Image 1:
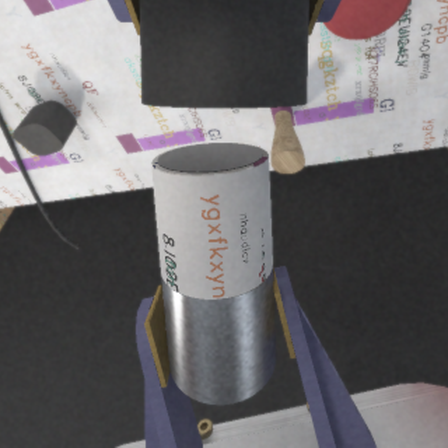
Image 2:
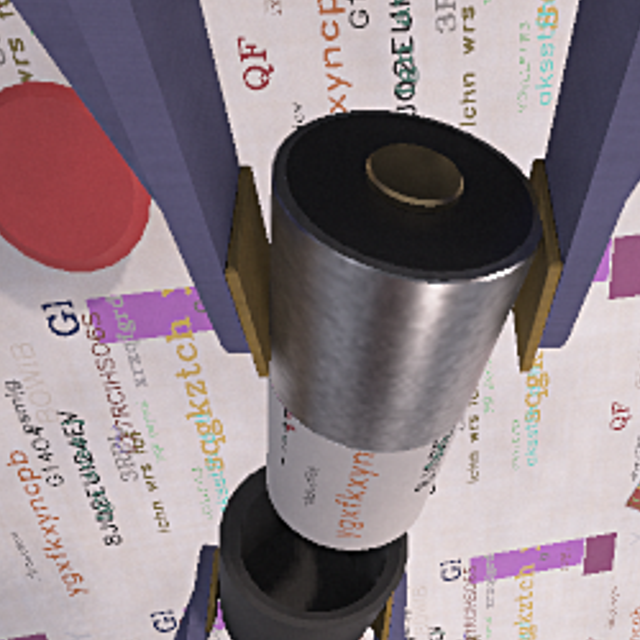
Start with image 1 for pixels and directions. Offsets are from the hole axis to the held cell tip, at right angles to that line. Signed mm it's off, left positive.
3.0 mm

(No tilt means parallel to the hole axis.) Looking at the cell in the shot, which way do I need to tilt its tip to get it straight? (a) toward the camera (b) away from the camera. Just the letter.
b

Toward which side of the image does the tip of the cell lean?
Left

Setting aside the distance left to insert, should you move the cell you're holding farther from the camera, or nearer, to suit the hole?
Nearer
